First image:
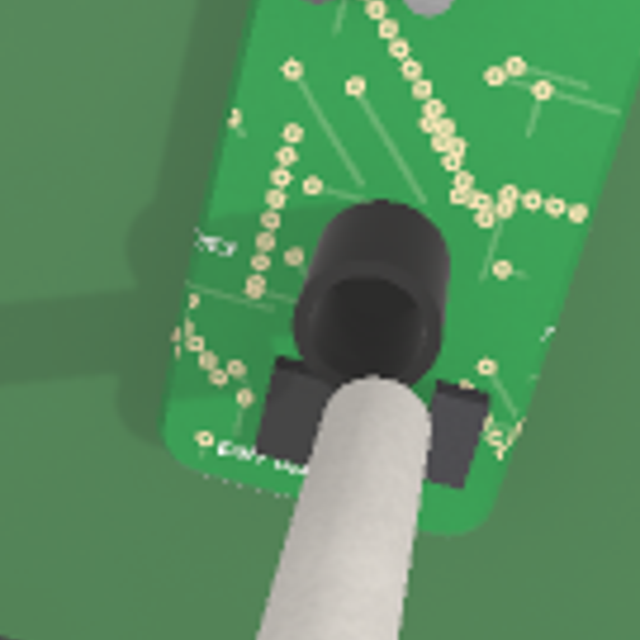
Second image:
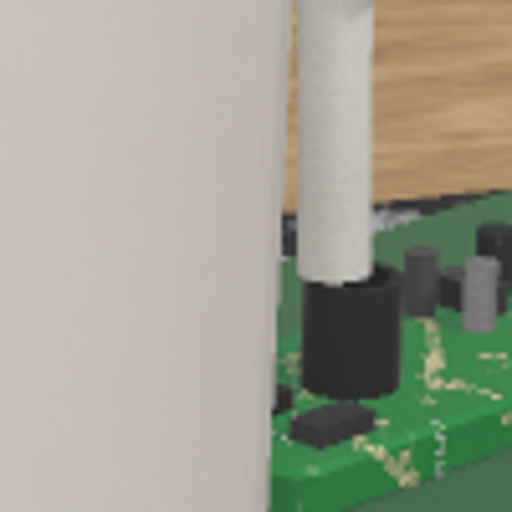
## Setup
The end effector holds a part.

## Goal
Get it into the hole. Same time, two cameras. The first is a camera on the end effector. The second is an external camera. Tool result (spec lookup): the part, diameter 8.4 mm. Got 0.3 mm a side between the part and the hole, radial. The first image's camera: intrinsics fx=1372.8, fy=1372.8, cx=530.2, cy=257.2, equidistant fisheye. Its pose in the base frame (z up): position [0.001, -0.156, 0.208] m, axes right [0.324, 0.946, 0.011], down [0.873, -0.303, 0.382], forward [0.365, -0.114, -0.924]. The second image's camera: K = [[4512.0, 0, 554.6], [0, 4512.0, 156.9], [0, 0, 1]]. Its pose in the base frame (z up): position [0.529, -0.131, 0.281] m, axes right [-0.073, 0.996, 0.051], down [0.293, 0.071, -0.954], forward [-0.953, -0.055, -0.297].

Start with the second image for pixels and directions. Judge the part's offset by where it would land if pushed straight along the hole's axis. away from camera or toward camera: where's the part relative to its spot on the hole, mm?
toward camera, 6.5 mm
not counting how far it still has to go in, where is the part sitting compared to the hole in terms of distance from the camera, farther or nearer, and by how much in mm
nearer, 6.5 mm
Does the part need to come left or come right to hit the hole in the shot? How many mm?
Right, 2.3 mm
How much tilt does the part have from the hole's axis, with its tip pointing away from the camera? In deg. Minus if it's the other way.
0.0
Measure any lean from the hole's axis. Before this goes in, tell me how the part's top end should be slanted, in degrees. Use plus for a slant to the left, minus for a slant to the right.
-1.8°
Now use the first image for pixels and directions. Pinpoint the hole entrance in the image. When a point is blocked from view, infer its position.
(367, 330)
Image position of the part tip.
(377, 425)
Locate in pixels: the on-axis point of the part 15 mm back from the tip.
(351, 535)
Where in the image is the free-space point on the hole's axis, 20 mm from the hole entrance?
(337, 464)
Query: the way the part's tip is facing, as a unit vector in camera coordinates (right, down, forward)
[0.02, -0.39, 0.92]
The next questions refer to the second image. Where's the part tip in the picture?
(333, 271)
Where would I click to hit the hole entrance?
(354, 275)
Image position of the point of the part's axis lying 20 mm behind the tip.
(334, 102)
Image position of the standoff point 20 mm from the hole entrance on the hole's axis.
(360, 109)
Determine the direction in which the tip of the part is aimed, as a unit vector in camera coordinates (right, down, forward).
[-0.02, 0.95, 0.30]
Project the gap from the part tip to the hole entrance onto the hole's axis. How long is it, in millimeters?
2.7 mm
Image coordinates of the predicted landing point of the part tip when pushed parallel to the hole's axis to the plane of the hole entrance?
(333, 293)
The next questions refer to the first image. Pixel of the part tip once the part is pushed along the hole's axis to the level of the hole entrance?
(379, 408)
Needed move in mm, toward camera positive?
6.6 mm
